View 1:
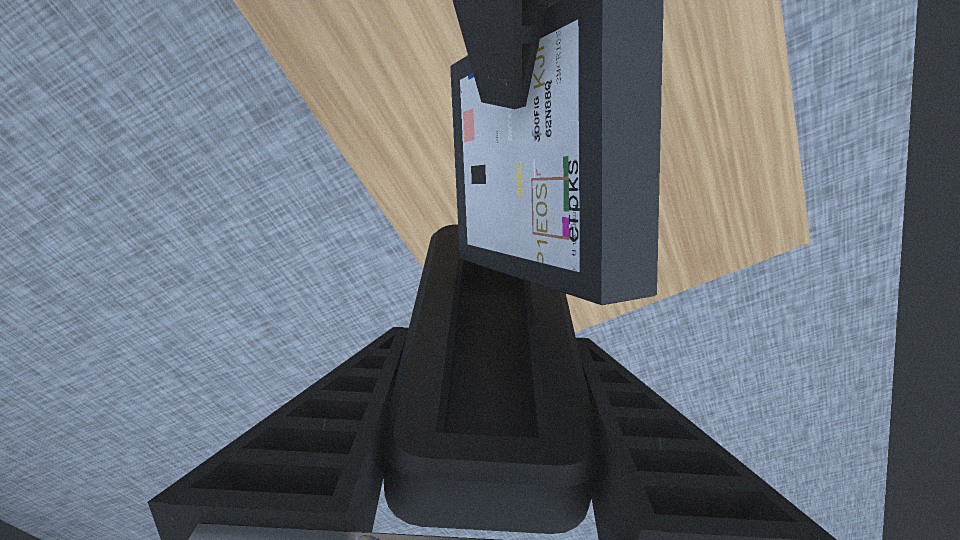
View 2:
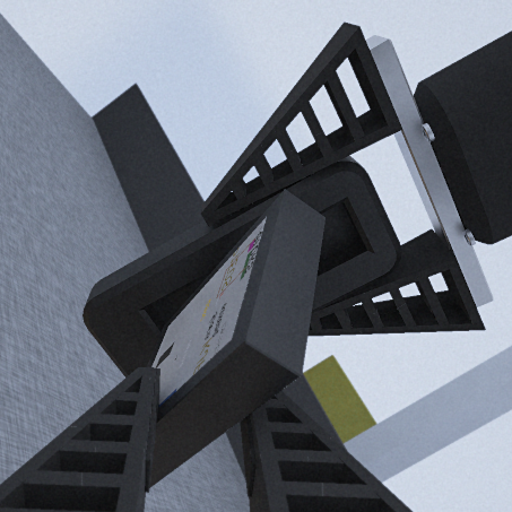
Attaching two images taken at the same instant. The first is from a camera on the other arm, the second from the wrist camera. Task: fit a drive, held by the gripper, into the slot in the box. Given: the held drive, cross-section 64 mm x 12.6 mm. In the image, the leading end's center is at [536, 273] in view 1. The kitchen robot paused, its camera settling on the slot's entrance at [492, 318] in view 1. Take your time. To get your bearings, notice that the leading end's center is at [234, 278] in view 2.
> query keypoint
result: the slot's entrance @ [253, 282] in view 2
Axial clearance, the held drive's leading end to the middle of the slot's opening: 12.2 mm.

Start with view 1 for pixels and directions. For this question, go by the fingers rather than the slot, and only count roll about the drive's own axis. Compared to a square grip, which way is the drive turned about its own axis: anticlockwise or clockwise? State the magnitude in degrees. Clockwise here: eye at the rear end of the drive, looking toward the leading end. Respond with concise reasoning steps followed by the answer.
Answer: Across its leading end, its midline runs from [512, 276] to [558, 270]
Square in the fingers, that would run from [522, 278] to [549, 269]
So it's rolled about 28° clockwise
Answer: 28° clockwise

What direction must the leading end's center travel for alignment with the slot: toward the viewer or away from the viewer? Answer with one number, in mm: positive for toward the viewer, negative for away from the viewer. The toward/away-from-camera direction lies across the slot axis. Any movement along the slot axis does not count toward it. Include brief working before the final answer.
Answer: View 1: leading end at [536, 273], slot at [492, 318]
View 2: leading end at [234, 278], slot at [253, 282]
Let g be the gap along the axis, d the offset away from view 1's camera, and s the offset to the right in view 1
s ≈ 9.3 mm
In view 1 it looks 11.4 mm out along the axis: 0.81 g + 0.58 d - 0.03 s = 11.4
In view 2 it looks -5.0 mm across the axis (right is positive): -0.98 d - 0.22 s = -5.0
Solving: g = 12.3 mm, d = 3.0 mm
Answer: 3.0

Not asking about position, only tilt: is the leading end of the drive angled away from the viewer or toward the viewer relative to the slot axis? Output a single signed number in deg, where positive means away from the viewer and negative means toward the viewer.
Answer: -19

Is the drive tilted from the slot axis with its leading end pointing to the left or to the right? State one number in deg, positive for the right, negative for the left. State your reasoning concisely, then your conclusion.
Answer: Leading end at [536, 273]
30 mm back along its center line: [533, 142]
If it were straight, that would be at [552, 148]
The difference has a component of 18.3 px to the left
At about 4.67 px/mm, that's 18.3 / 4.67 = 3.9 mm
Its rear end leans asin(3.9 / 30) = 7° that way, so its leading end points to the right
Answer: 7

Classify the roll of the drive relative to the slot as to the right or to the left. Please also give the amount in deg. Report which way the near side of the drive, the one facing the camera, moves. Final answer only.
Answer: 26° right
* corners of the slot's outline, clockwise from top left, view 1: [464, 250], [521, 253], [539, 431], [444, 426]
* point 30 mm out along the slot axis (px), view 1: [501, 204]
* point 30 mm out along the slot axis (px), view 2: [263, 331]
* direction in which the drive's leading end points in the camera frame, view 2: [0.24, -0.66, 0.72]
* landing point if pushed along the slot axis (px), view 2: [232, 261]
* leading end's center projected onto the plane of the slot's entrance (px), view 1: [530, 315]

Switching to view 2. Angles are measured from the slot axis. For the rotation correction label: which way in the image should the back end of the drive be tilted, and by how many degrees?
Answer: Right, 17°

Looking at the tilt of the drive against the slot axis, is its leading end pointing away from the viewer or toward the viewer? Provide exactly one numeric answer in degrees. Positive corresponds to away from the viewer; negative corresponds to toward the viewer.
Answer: -13
